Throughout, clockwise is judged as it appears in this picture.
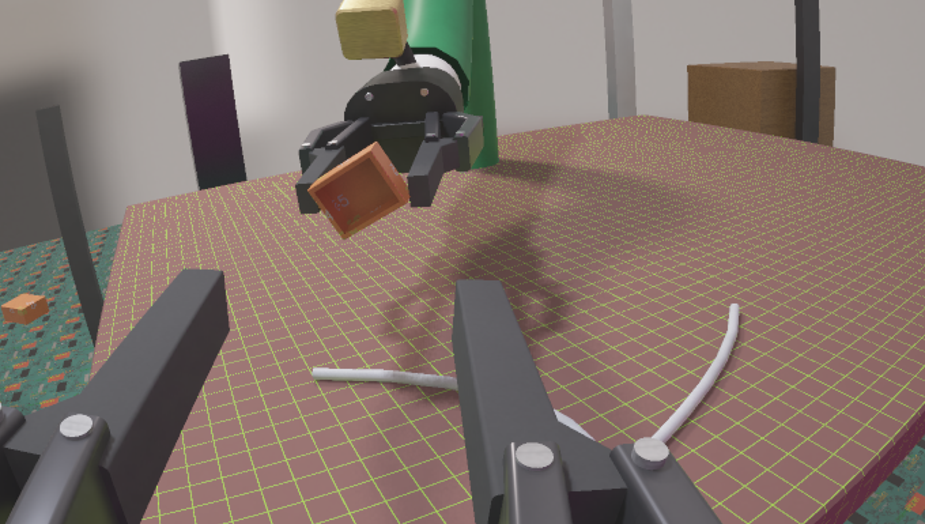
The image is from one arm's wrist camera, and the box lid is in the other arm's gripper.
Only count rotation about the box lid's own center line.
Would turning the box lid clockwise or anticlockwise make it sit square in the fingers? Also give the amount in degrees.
27° clockwise
